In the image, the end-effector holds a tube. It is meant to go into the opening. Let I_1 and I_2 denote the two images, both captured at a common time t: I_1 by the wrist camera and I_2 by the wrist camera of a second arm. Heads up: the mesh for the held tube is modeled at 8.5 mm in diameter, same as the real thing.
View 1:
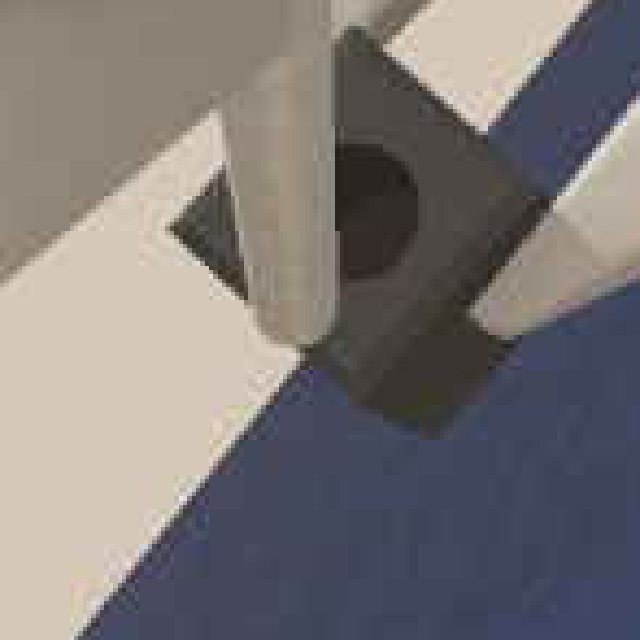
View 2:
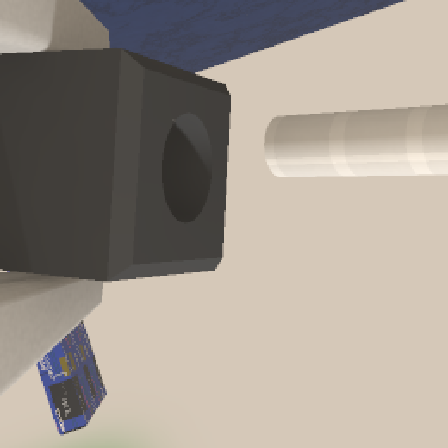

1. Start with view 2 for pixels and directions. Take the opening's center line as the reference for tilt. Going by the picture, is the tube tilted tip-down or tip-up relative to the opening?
tip-down

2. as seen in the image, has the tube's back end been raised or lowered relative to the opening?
it's been raised.

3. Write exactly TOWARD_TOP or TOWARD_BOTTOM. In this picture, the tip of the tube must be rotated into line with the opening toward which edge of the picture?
TOWARD_TOP

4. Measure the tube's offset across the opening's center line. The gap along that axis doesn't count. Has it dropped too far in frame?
No

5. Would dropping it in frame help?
Yes

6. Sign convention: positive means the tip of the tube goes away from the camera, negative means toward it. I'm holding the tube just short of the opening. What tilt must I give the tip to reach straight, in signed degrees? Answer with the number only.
-11

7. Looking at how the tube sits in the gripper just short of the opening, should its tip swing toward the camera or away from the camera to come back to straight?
Its tip should swing 11° toward the camera.

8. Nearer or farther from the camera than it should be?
farther

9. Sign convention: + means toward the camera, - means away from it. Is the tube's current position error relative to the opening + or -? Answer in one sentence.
The error is -.

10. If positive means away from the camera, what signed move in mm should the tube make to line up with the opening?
-11 mm
